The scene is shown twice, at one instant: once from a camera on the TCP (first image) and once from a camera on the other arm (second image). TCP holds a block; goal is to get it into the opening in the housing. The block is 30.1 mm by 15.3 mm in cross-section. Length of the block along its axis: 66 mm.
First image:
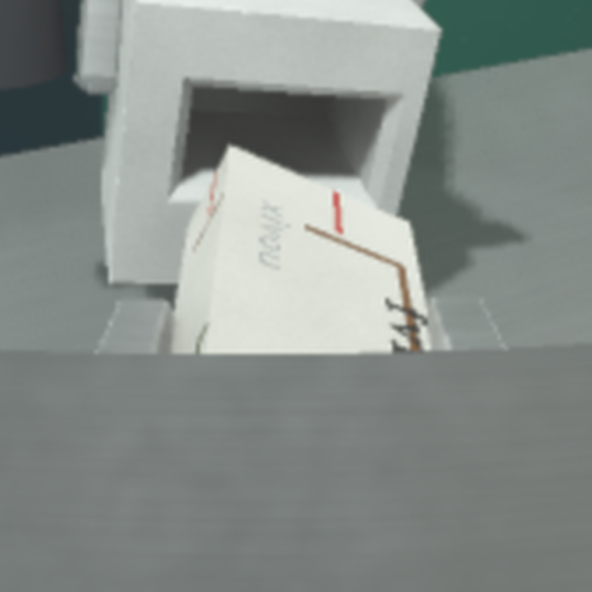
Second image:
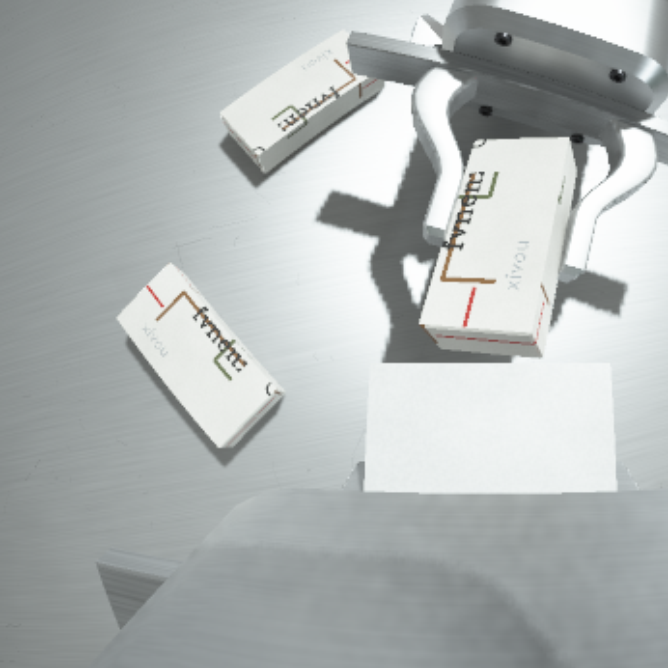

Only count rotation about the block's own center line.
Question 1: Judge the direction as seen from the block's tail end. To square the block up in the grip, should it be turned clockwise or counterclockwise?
Counterclockwise
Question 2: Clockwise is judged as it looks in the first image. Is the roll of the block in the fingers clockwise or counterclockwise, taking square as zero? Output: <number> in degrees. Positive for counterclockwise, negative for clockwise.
-27
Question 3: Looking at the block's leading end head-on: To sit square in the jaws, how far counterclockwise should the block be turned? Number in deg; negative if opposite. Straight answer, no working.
-27
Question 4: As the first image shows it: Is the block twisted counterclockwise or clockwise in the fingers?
Clockwise
